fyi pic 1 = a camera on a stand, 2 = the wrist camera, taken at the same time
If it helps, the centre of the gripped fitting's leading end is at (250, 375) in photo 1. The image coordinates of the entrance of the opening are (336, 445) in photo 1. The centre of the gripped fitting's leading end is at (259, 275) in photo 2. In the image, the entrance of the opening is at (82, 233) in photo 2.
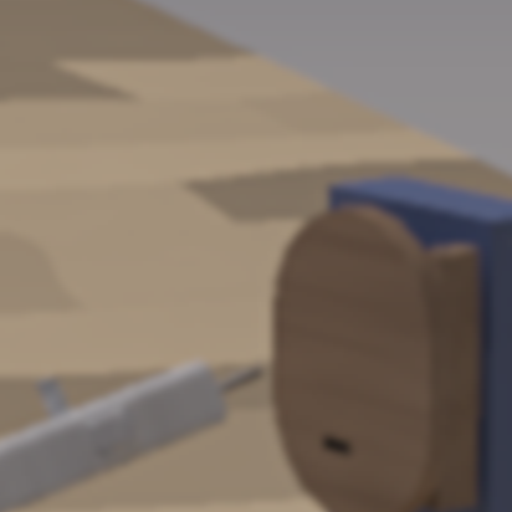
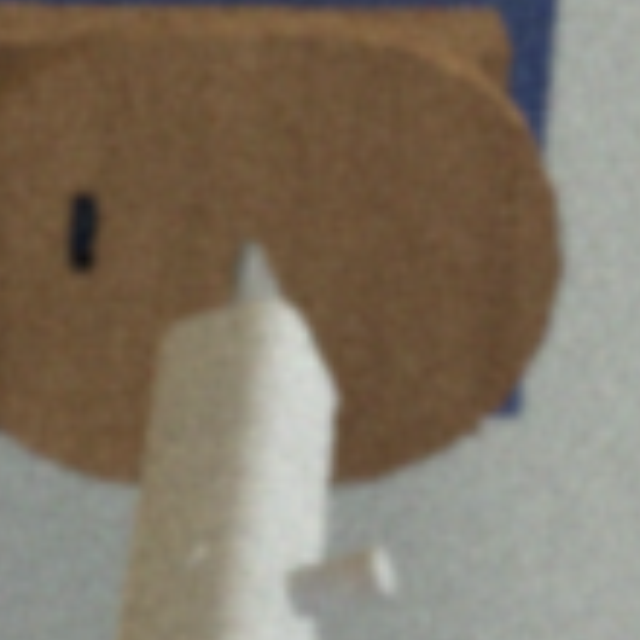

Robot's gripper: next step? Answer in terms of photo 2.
Swing the gripped fitting's rear end 10 degrees right and 6 degrees towards the camera, pivoting on its tip. Turn it 25 degrees clockwise, as seen from its rear end. Move the gripped fitting 9.3 mm left and 1.4 mm away from the camera. Then slide it straight in.

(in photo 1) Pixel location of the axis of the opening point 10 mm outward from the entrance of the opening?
(267, 457)

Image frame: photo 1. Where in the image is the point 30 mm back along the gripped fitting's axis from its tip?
(58, 456)

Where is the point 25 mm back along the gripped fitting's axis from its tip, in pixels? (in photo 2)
(222, 582)

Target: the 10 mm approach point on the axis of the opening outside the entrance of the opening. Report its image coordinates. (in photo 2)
(90, 319)

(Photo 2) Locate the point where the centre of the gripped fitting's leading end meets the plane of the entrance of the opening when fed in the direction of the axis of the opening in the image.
(243, 189)

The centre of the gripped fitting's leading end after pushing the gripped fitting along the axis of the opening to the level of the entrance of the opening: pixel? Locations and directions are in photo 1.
(321, 364)

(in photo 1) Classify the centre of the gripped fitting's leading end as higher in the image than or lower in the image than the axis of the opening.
higher

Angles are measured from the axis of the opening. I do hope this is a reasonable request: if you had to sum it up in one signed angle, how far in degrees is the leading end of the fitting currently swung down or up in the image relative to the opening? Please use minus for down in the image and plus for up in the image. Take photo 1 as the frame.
+10°

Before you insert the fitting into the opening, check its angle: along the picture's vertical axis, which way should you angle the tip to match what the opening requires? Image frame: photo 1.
Down
